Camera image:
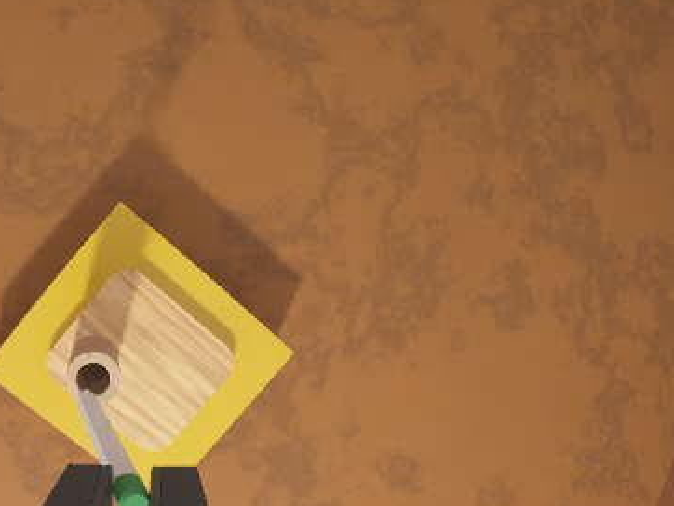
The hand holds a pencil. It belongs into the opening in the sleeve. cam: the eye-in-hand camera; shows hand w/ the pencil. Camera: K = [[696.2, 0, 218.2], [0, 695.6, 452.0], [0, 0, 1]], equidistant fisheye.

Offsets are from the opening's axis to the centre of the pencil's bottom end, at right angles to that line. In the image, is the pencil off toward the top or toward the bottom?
Bottom

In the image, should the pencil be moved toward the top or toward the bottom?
Top

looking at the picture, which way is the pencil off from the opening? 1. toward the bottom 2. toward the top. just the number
1

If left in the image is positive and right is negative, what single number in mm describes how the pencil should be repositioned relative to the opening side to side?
-4.4 mm

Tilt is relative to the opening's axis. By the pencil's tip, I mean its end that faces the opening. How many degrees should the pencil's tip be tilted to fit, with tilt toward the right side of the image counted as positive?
7°

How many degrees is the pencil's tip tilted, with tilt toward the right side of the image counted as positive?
-7°

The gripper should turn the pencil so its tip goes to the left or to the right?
So the tip goes to the right.
